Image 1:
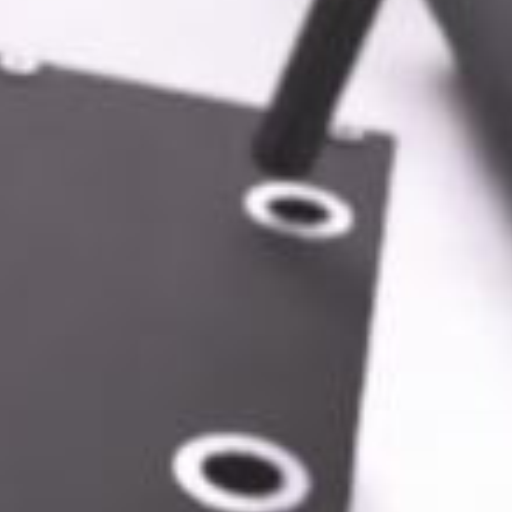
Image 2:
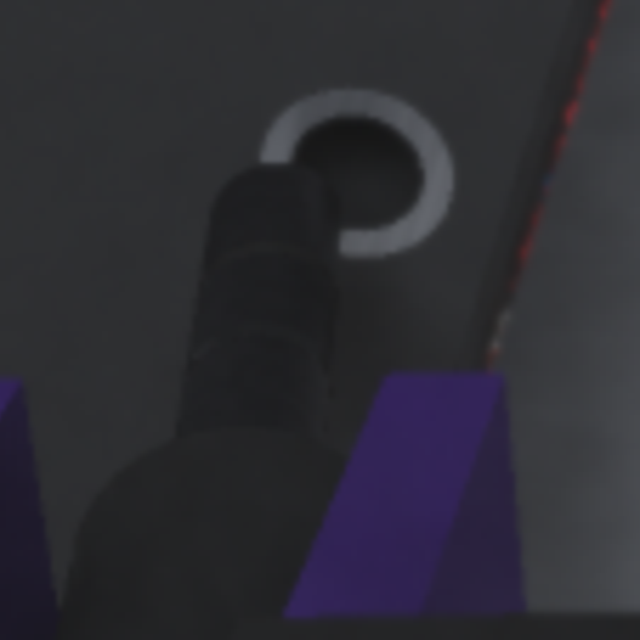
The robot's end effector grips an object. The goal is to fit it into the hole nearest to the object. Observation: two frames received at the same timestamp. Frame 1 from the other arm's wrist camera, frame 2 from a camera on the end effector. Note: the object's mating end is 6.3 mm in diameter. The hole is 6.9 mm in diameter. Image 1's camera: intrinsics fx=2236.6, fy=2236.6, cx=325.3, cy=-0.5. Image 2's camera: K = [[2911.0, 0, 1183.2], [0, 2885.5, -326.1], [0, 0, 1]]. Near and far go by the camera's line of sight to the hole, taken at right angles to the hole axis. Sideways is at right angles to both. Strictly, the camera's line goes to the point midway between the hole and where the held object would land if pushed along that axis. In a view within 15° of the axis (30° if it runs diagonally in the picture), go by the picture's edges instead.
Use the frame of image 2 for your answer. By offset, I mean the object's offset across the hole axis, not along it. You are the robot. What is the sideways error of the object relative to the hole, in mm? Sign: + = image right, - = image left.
-2.7 mm
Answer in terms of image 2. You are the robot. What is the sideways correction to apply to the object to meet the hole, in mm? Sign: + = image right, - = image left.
+2.7 mm
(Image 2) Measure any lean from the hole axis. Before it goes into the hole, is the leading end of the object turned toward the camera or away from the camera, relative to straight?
away
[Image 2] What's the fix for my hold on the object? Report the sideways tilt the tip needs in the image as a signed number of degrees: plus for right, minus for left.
10.1°
